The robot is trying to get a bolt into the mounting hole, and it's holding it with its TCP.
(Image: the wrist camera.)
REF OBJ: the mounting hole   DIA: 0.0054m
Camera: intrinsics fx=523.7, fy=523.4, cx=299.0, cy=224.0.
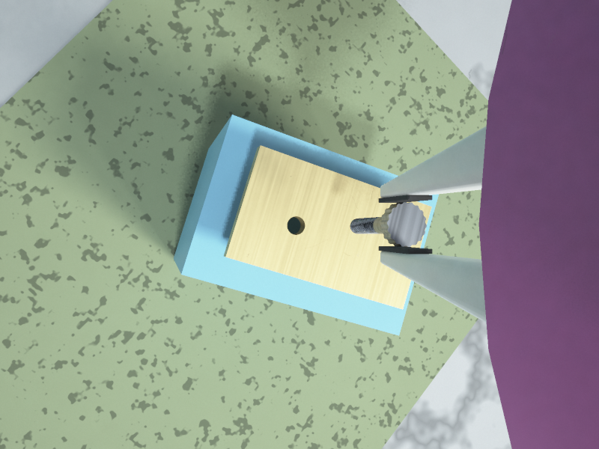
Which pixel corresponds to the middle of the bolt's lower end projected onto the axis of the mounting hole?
(318,225)
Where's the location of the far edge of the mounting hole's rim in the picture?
(305,225)
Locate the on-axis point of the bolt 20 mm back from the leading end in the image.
(397,224)
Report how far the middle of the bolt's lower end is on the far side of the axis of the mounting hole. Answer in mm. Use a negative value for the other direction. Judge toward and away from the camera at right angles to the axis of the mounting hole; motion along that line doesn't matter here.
10.2
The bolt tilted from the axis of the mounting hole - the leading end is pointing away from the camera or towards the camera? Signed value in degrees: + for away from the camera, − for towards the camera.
-4
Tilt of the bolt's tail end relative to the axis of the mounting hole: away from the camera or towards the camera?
away
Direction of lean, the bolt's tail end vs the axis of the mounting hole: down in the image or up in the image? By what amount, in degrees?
up, 1°
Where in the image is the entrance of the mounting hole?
(296,225)
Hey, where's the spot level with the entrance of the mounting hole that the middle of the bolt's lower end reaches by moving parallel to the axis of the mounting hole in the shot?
(329,225)
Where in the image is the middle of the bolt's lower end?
(356,226)
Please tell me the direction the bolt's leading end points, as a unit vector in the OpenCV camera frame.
[-0.34, 0.02, 0.94]
